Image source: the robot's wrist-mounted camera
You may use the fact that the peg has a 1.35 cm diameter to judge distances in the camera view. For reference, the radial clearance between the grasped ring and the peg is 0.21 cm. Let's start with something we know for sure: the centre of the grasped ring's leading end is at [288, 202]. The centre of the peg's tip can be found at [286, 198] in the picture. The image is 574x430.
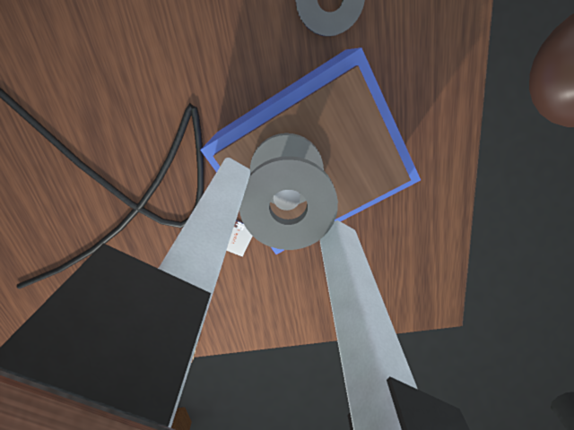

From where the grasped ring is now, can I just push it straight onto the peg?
Yes. It's lined up and straight, so push it straight on.
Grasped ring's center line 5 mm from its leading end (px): [288, 206]
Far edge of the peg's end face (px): [286, 210]
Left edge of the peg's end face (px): [273, 198]
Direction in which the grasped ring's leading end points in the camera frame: [0.00, -0.43, 0.90]
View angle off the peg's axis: 23°
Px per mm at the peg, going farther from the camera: 1.8
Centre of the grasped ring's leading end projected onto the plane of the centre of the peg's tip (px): [288, 195]
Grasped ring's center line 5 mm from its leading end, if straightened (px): [288, 206]
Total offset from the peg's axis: 2 mm
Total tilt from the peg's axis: 0°
